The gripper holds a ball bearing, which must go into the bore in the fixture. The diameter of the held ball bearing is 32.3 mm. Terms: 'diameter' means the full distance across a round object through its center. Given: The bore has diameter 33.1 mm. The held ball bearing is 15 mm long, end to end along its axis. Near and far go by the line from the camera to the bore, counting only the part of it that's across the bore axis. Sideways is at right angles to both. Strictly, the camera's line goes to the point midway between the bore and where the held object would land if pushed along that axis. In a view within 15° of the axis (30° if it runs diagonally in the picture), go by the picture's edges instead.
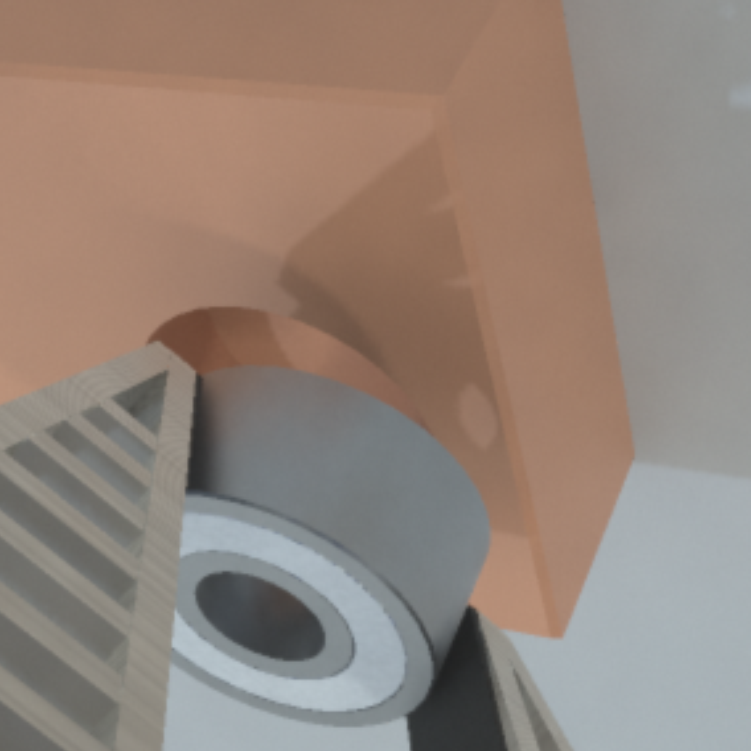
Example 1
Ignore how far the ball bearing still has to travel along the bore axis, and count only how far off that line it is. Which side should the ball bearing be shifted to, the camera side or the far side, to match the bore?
The far side, 10.9 mm.

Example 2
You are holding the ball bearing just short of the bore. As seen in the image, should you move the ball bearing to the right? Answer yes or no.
No

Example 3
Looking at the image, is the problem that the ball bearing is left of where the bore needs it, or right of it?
It's right of it.
